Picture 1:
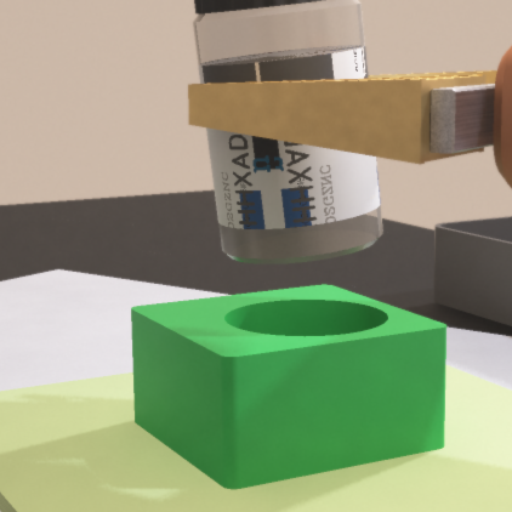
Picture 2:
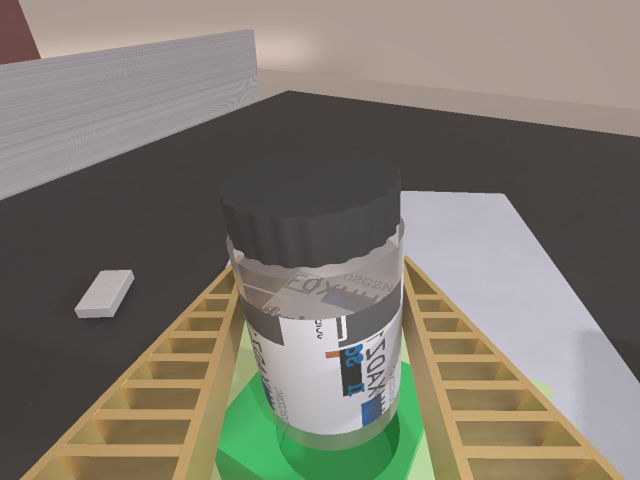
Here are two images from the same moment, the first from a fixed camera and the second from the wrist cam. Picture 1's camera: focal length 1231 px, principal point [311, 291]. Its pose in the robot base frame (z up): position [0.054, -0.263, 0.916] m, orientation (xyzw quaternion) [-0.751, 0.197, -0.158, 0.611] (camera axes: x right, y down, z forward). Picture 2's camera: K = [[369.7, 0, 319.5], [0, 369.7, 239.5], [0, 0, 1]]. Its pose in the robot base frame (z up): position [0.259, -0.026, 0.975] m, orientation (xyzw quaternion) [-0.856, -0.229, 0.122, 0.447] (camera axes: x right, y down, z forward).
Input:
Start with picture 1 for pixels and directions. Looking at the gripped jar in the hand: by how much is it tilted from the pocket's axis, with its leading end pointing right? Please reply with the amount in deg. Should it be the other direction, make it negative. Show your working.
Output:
Leading end at [303, 246]
50 mm back along its center line: [283, 71]
If it were straight, that would be at [302, 70]
The difference has a component of 18.8 px left
At about 3.57 px/mm, that's 18.8 / 3.57 = 5.3 mm
Its upper end leans asin(5.3 / 50) = 6° that way, so its leading end points right
So: +6
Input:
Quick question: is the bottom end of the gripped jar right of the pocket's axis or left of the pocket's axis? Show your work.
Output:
Leading end at [303, 246], pocket at [306, 316]
Gap along the axis ≈ 21.4 mm
Pushed straight in, it lands at [303, 318]
Its miss has a component of 2.9 px left
Scale that way ≈ 3.41 px/mm
Offset = 2.9 / 3.41 = 0.9 mm
So: left
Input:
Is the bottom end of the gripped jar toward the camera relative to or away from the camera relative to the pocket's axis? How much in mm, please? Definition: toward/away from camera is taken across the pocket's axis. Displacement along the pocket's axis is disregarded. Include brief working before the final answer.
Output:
Picture 1: leading end at [303, 246], pocket at [306, 316]
Picture 2: leading end at [333, 388], pocket at [337, 420]
Let g be the gap along the axis, d the offset away from picture 1's camera, and s the offset to the right in picture 1
s ≈ -0.8 mm
In picture 1 it looks 20.4 mm out along the axis: 0.97 g + 0.22 d = 20.4
In picture 2 it looks -2.0 mm across the axis (right is positive): 0.81 d + 0.58 s = -2.0
Solving: g = 21.5 mm, d = -1.9 mm
So: 1.9 mm toward
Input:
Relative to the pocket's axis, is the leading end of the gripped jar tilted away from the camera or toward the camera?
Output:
away
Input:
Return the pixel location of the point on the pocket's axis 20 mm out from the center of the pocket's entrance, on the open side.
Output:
[306, 249]
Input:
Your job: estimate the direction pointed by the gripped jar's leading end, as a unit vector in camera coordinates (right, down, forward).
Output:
[0.11, 0.96, 0.24]
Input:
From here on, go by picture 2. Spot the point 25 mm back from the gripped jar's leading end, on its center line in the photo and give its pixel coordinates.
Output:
[327, 338]
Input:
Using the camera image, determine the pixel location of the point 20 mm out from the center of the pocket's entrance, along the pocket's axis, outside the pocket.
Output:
[338, 390]
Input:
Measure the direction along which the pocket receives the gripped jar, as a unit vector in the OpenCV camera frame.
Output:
[0.00, 0.82, 0.57]
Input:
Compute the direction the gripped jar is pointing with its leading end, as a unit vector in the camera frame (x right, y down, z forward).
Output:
[0.09, 0.86, 0.51]
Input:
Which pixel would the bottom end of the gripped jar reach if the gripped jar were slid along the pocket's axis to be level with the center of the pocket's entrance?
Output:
[332, 420]
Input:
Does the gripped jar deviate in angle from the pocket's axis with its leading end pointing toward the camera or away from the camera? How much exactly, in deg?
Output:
4° toward
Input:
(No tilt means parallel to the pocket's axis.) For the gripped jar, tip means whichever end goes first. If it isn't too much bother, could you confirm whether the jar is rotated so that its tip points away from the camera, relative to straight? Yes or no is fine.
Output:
No
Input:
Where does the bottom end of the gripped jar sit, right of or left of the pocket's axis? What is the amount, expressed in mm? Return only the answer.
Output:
2.0 mm left
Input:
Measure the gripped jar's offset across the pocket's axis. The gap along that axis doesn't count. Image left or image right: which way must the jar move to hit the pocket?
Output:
Image right
